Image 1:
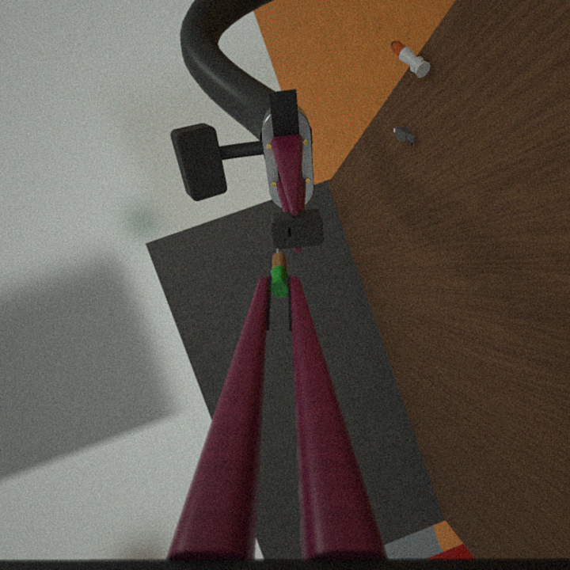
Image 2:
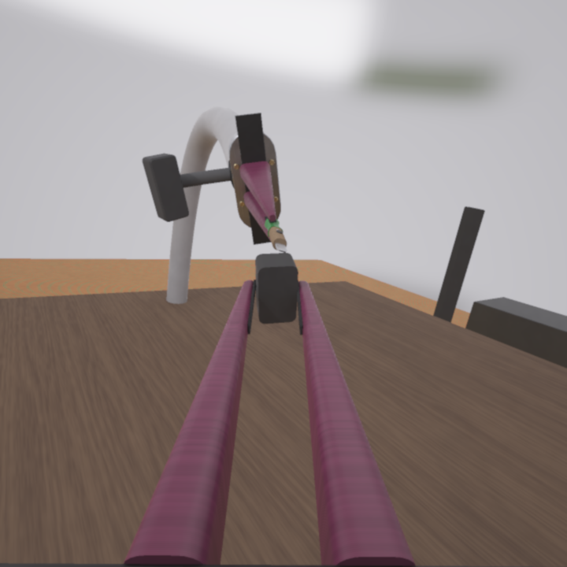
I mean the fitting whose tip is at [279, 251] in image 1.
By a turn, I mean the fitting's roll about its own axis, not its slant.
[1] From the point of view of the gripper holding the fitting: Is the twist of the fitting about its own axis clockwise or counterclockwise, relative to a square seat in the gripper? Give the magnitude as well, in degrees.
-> counterclockwise, 25°
